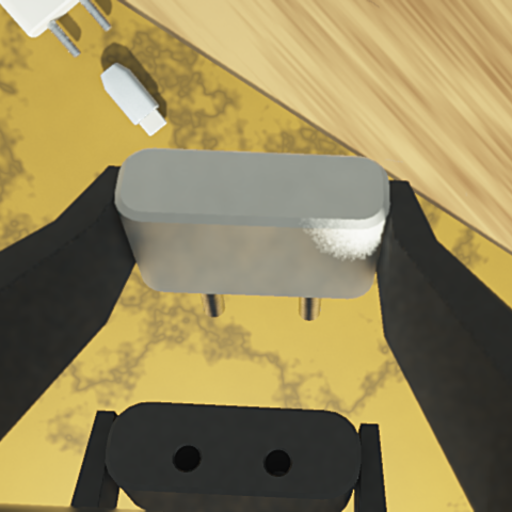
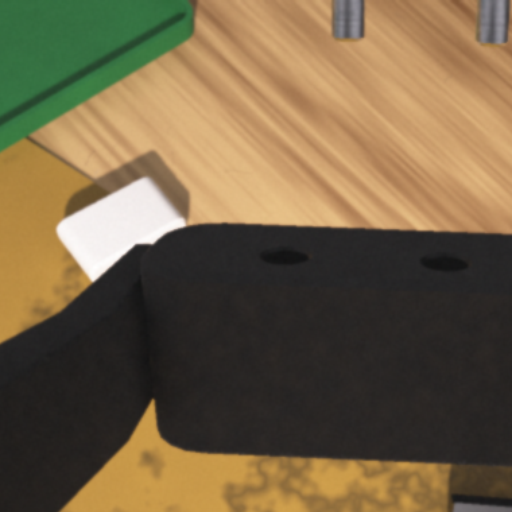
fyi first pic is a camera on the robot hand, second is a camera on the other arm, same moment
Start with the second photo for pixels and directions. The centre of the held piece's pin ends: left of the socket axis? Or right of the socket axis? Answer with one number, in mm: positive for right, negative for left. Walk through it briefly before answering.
Tip at [419, 42], socket at [365, 258]
Gap along the axis ≈ 21.5 mm
Pushed straight in, it lands at [415, 199]
Its miss has a component of 48.3 px right
Scale that way ≈ 7.67 px/mm
Offset = 48.3 / 7.67 = 6.3 mm
So: 6.3
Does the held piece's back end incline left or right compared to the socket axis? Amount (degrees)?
0°
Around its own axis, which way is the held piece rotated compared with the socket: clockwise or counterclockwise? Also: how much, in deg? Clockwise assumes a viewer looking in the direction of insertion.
counterclockwise, 1°
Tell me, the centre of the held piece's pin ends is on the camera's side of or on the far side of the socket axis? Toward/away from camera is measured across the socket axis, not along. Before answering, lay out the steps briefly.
The second photo: tip at [419, 42], socket at [365, 258]
The first photo: tip at [261, 310], socket at [232, 459]
Let g be the gap along the axis, d the offset away from the second photo's camera, and s the offset to the right in the second photo
s ≈ 6.3 mm
In the second photo it looks 28.7 mm out along the axis: 0.93 g + 0.35 d - 0.01 s = 28.7
In the first photo it looks 26.4 mm out along the axis: 0.26 g + 0.93 d - 0.26 s = 26.4
Solving: g = 21.9 mm, d = 24.0 mm
So: far side
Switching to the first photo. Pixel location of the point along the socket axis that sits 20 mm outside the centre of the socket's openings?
[225, 431]
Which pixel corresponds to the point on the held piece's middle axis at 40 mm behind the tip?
[254, 197]
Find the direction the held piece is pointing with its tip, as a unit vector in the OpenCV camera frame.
[-0.03, 0.50, 0.87]
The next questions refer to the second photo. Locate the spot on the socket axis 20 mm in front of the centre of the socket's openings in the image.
[366, 87]
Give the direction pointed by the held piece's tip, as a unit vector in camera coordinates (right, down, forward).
[-0.03, 0.91, 0.42]
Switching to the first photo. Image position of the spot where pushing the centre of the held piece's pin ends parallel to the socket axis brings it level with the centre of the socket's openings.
[264, 351]
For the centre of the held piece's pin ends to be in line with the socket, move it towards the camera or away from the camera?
towards
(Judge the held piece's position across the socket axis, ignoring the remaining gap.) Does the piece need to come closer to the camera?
Yes.
